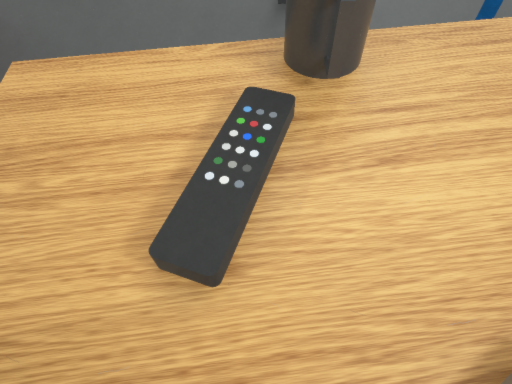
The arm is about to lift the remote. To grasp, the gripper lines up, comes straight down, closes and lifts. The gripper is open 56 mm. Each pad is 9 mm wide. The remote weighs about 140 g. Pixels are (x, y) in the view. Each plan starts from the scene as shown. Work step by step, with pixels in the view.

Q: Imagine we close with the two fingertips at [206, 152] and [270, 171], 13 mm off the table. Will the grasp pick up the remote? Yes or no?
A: Way in: clear.
The fingers overlap it by 7 mm from their tips.
Width at the pads: 48 mm
Once gripped, the pads press on it head-on.
Weight: about 140 g
Center of mass: [235, 168], 6 mm horizontally from the middle of where it's gripped
The pads can hold that.
Answer: Yes

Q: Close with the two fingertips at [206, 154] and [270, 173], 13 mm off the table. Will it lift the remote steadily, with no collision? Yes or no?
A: Way in: clear.
The fingers overlap it by 7 mm from their tips.
Width at the pads: 48 mm
Once gripped, the pads press on it head-on.
Weight: about 140 g
Center of mass: [235, 168], 3 mm horizontally from the middle of where it's gripped
The pads can hold that.
Answer: Yes

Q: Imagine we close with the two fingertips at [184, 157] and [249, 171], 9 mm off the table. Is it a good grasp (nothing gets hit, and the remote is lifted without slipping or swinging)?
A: Way in: a finger hits the remote at [247, 166].
Answer: No
